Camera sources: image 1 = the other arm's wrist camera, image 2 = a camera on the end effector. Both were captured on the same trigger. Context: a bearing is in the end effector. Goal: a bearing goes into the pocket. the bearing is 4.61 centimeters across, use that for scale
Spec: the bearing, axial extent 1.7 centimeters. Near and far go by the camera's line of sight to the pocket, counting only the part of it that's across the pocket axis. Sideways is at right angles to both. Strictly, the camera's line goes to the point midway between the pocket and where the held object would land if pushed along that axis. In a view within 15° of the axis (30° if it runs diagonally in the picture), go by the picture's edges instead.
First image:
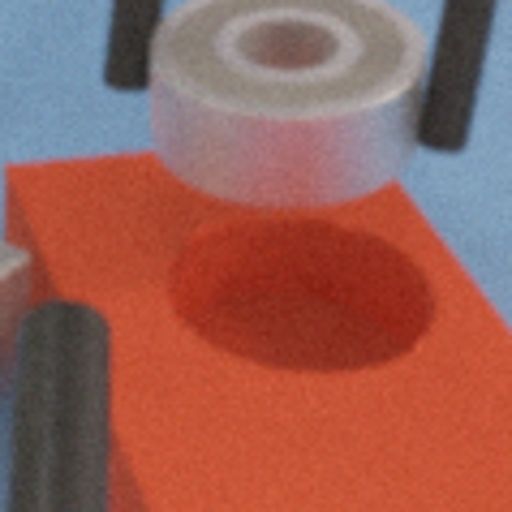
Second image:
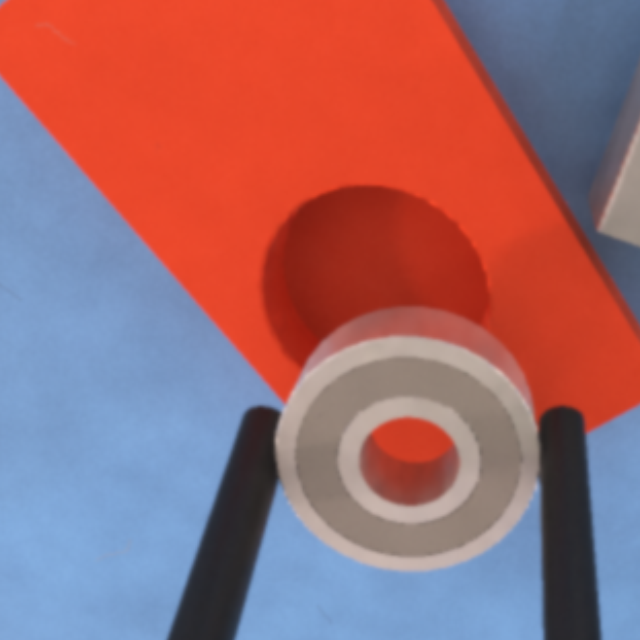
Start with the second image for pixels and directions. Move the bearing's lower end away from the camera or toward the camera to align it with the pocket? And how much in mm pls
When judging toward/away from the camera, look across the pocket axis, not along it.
toward, 12.9 mm
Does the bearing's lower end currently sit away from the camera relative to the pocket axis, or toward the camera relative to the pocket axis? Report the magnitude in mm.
away, 12.9 mm
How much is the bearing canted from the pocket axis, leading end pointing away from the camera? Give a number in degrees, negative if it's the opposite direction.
5
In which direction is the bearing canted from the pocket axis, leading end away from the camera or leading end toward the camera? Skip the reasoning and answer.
away
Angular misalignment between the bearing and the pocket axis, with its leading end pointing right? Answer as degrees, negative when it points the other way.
-2
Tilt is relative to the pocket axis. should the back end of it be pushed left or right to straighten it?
left
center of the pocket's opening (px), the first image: (300, 288)
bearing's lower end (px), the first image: (284, 132)
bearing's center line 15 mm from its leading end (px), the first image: (287, 55)
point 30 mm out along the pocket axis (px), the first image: (322, 135)
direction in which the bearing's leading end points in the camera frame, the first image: [0.03, 0.77, 0.64]
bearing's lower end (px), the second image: (414, 422)
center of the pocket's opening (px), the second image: (376, 301)
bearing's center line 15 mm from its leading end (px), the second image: (410, 457)
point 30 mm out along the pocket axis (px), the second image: (348, 361)
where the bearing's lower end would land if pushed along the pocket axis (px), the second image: (425, 379)
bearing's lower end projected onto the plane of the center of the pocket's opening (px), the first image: (271, 226)
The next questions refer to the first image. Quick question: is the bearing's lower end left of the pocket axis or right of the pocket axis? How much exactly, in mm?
left, 6.5 mm
